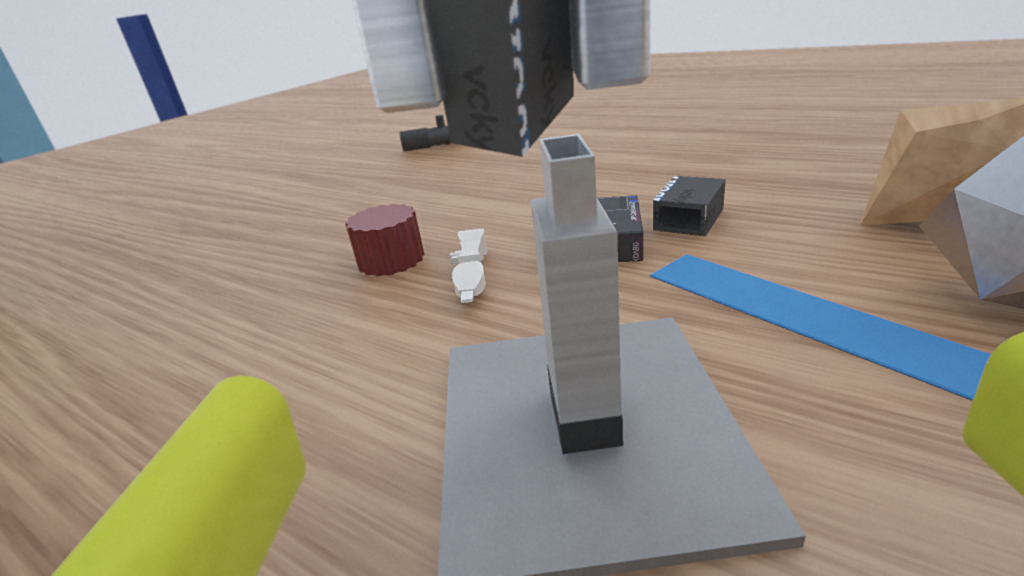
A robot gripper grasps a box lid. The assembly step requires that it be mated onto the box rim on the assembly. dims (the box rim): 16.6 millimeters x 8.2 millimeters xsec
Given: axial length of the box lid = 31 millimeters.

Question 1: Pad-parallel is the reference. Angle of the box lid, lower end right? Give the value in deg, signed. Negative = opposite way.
-2

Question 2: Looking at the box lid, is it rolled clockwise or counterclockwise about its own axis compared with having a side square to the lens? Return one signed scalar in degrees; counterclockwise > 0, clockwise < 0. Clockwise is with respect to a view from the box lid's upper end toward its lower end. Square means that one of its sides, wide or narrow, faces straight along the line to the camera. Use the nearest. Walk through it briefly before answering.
Across its lower end, its midline runs from [481, 114] to [550, 125]
Square to the camera, that would run from [476, 124] to [553, 116]
So it's rolled about 29° clockwise
Final answer: -29

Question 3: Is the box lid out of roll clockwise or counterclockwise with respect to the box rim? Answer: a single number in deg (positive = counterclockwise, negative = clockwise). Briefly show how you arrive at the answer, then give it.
Across its lower end, its midline runs from [481, 114] to [550, 125]
Matched to the box rim, that would run from [476, 125] to [553, 115]
So it's rolled about 32° clockwise
Final answer: -32

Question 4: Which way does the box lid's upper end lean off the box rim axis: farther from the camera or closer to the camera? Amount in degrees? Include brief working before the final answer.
If it were straight, the box lid would be seen about 78° from end-on
It's seen about 62° from end-on
Its upper end leans 78 - 62 = 16° closer to the camera, so its lower end points farther from the camera
Final answer: closer, 16°

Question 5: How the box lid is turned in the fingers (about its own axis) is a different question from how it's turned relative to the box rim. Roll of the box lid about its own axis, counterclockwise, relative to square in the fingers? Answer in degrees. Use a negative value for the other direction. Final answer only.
-27

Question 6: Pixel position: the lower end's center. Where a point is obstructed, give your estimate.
[515, 120]

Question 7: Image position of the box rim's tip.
[565, 146]

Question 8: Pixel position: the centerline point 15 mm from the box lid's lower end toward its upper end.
[507, 37]

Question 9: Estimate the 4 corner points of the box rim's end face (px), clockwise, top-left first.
[539, 139], [578, 133], [594, 155], [549, 161]

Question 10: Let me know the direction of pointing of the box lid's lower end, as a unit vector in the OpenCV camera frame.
[0.09, 0.69, 0.72]

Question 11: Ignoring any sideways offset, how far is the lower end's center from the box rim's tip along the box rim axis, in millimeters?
6.2 mm

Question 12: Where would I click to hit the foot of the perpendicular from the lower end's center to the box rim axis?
[563, 113]

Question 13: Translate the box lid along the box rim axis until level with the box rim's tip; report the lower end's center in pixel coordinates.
[518, 152]

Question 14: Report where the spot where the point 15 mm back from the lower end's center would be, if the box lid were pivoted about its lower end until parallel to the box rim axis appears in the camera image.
[505, 32]
